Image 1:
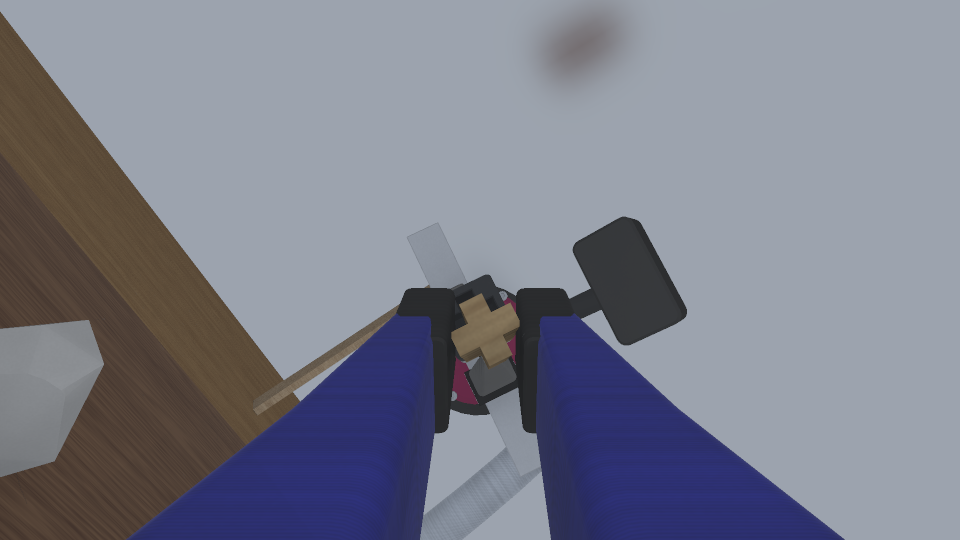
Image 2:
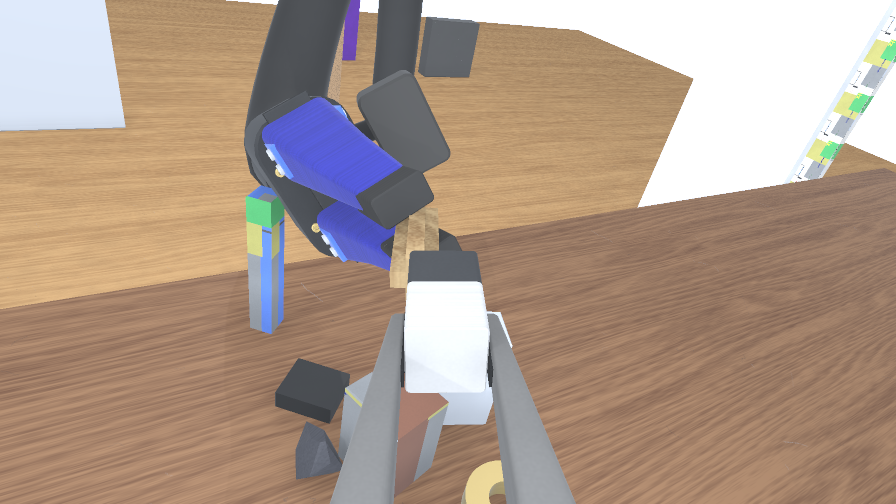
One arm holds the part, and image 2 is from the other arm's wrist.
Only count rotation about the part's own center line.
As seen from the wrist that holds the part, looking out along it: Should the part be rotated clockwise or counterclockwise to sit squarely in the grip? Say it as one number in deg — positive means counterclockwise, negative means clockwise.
-26.7

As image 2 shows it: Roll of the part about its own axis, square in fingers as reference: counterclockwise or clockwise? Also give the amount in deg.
Clockwise, 26.7 degrees

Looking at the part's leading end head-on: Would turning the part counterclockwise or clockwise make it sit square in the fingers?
Counterclockwise
